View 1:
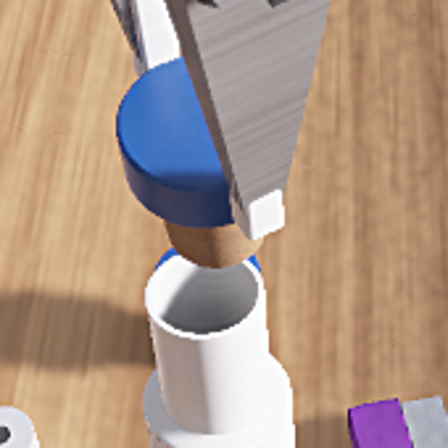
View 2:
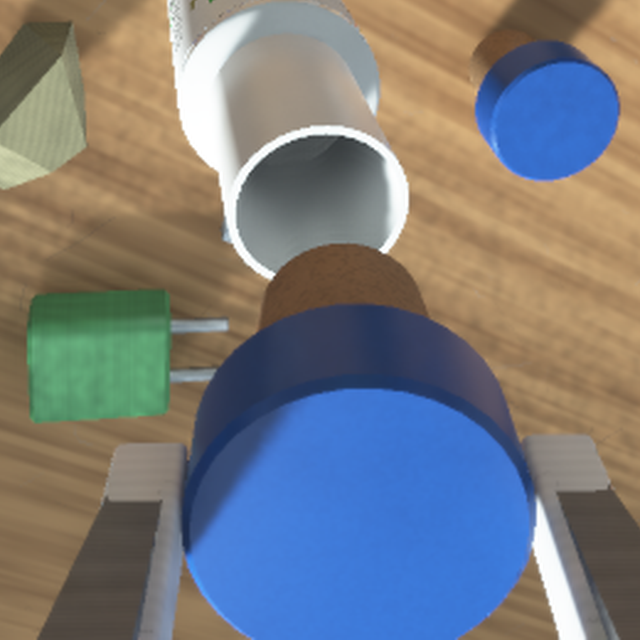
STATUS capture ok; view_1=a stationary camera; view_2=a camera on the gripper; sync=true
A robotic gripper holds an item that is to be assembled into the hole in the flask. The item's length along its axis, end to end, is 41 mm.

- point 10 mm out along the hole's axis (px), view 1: x=201, y=266
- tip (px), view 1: x=217, y=226
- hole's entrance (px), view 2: x=319, y=209
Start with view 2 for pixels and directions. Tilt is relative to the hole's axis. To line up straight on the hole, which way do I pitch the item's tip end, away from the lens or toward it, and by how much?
Toward the lens, 7°
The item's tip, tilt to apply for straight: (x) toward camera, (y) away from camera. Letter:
x
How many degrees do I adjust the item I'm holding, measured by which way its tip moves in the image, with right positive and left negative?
-7°
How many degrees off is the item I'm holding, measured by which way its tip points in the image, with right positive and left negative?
7°
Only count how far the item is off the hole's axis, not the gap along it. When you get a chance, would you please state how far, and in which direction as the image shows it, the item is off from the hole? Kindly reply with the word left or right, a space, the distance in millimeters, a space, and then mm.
left 1.8 mm
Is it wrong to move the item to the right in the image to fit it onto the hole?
No
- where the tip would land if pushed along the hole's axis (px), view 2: x=316, y=236
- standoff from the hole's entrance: 21.8 mm
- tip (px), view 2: x=341, y=317
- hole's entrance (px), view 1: x=204, y=292
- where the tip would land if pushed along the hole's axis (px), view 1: x=223, y=286
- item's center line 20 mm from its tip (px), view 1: x=210, y=177
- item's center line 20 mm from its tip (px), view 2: x=349, y=404
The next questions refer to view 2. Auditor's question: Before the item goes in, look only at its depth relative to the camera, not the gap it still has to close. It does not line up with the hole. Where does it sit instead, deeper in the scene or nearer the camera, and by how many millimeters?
Deeper in the scene, 4.7 mm
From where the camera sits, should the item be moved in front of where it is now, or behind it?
in front
